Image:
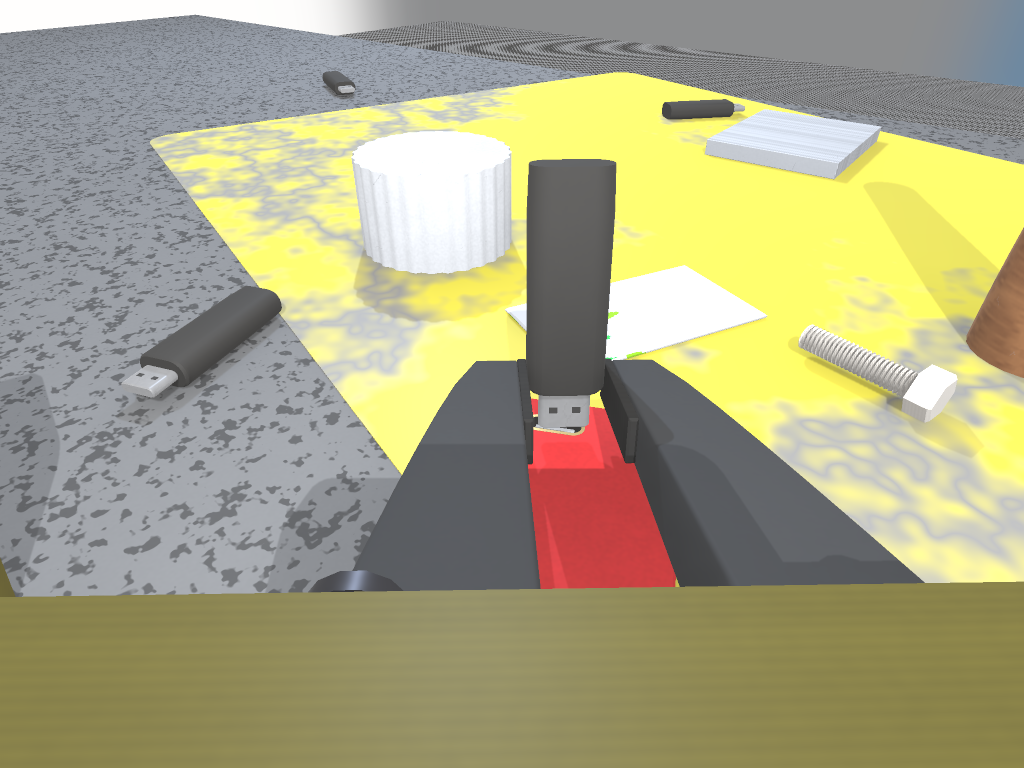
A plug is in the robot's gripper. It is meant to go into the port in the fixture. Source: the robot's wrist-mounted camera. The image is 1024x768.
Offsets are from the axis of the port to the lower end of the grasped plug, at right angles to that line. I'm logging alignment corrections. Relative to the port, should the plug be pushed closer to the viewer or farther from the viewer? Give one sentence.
It should be pushed farther from the viewer.
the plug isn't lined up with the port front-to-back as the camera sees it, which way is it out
forward, toward the camera
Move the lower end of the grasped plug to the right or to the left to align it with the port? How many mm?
1.3 mm left
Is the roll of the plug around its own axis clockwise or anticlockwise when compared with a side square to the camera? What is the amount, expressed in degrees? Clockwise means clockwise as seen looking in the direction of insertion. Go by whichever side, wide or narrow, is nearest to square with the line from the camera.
6.5 degrees anticlockwise
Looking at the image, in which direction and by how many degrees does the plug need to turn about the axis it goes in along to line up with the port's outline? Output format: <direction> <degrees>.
clockwise 14.2
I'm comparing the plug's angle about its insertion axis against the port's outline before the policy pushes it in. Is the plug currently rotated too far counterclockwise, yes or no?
Yes.
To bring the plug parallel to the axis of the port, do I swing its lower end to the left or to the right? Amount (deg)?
1.4 degrees left
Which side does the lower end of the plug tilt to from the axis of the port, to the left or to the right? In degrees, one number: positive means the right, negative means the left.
1.4
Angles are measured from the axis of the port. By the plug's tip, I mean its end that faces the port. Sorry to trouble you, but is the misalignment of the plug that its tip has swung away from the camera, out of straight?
No
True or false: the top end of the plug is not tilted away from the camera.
False
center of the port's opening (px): [555, 424]
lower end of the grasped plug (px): [563, 424]
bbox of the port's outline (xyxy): [529, 416, 581, 433]
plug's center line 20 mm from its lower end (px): [567, 308]
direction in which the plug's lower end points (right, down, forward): [0.01, 0.89, 0.46]
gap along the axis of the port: 2.5 mm
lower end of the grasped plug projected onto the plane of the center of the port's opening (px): [562, 435]
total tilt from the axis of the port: 8.7 degrees
